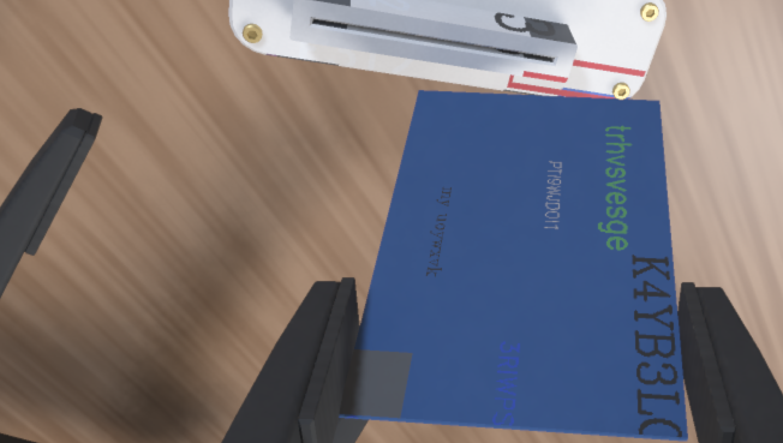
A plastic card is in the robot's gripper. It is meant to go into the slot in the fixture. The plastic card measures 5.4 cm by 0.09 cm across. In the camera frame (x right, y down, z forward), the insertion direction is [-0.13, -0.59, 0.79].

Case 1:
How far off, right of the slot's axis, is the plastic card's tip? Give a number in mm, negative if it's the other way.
19
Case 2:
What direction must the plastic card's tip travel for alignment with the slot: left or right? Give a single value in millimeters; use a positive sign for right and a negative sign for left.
-19
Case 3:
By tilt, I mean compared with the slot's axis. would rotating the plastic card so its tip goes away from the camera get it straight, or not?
yes
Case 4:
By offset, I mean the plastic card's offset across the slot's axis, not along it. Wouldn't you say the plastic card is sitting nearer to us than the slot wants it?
No
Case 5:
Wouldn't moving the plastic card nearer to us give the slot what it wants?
Yes
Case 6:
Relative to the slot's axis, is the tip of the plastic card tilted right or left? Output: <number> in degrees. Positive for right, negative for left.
14
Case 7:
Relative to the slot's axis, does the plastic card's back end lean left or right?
left
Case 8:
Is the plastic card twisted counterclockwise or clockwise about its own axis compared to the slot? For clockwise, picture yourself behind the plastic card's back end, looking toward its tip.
counterclockwise
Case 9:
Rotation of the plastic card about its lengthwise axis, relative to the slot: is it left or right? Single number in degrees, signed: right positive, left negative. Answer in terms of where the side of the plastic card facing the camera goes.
-14
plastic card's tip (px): [538, 96]
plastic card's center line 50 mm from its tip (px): [524, 258]
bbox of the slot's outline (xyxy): [317, 20, 550, 63]
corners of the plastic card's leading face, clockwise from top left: [424, 89], [653, 99], [653, 102], [425, 93]
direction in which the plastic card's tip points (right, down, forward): [0.08, -0.69, 0.72]
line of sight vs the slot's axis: 26°
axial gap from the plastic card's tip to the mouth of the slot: 7 mm
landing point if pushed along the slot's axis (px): [533, 81]
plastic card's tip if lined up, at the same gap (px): [440, 56]
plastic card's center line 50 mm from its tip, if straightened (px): [585, 233]
